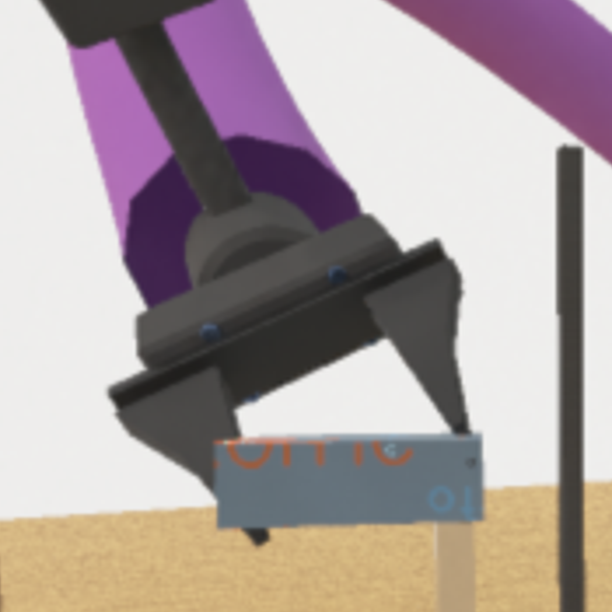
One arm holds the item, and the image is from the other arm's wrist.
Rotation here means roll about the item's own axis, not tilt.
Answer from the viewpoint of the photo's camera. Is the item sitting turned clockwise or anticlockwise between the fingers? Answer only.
clockwise
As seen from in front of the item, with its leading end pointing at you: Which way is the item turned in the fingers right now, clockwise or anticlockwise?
clockwise
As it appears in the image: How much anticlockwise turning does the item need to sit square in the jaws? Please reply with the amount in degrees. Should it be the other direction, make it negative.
27
